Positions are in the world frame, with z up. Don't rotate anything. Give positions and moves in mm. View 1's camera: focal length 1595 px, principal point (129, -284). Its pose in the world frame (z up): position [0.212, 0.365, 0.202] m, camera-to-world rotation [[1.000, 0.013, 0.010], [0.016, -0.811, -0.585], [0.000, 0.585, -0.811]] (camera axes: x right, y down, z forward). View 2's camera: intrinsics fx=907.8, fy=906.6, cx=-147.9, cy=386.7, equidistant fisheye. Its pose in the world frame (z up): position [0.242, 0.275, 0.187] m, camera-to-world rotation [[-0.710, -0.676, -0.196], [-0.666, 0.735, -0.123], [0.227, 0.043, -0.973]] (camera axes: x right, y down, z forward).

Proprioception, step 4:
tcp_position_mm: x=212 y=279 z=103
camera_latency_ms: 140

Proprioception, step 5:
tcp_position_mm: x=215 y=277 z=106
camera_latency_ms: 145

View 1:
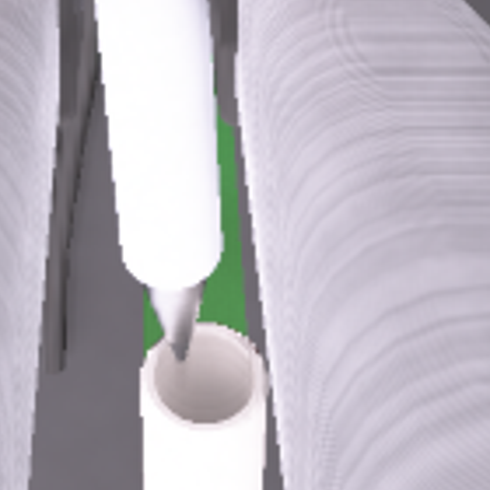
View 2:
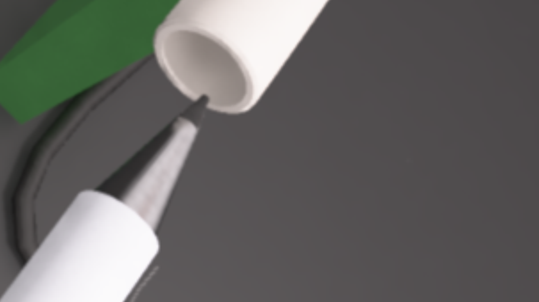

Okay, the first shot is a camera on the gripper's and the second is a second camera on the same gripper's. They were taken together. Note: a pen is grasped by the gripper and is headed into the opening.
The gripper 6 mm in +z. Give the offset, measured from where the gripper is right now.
x=0 y=0 z=6
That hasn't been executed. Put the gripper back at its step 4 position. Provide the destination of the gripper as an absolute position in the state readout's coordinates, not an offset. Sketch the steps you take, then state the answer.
Now at x=215 y=277 z=106
Move by x=-3 y=2 z=-3
x: 215 - 3 = 212
y: 277 + 2 = 279
z: 106 - 3 = 103
=> x=212 y=279 z=103
